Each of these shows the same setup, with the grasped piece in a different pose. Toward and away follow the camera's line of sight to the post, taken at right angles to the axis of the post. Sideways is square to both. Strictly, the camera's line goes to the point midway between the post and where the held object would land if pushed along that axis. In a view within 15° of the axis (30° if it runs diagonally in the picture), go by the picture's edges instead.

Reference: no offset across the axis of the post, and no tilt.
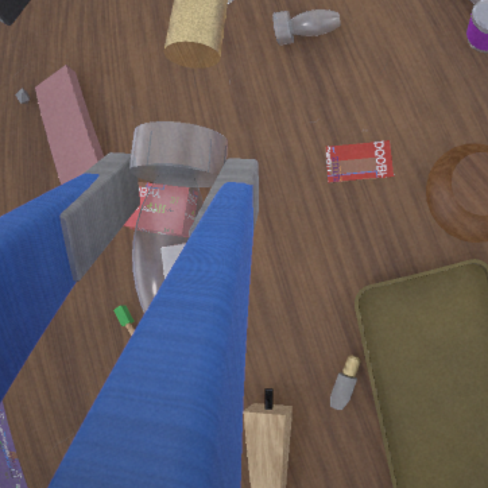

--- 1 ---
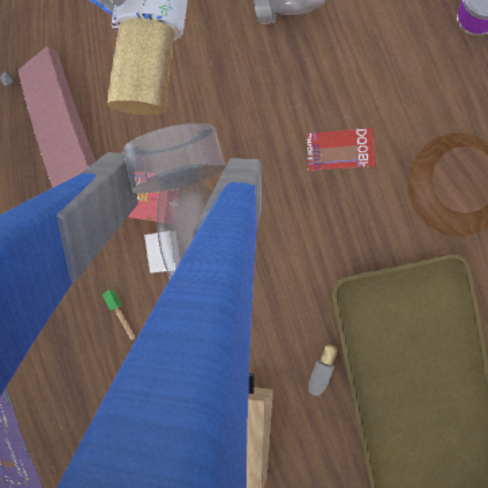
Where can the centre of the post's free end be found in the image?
(136, 107)

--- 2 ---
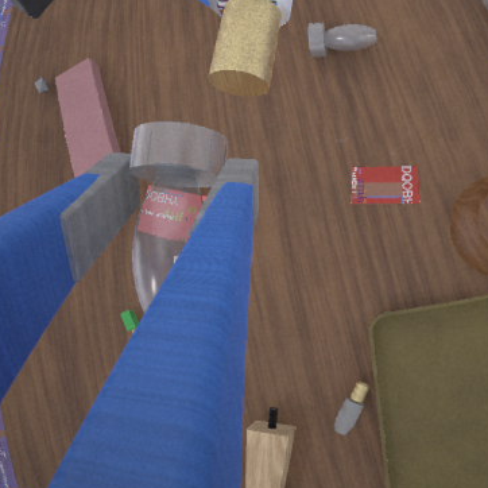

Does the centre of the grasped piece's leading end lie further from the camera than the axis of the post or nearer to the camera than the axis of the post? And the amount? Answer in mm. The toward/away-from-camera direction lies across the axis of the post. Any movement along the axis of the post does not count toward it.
8.6 mm further

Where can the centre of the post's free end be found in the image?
(238, 84)

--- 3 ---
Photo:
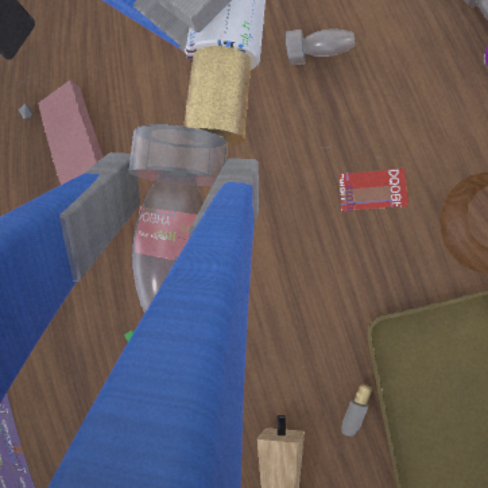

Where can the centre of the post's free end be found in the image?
(213, 137)

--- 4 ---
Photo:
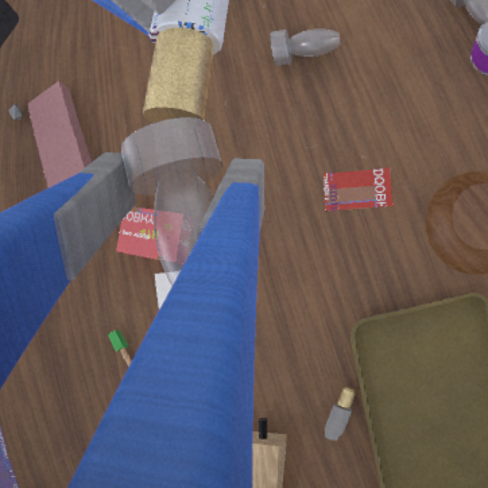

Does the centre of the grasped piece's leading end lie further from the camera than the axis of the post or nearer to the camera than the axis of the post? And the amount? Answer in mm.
4.2 mm further

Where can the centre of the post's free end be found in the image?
(173, 118)
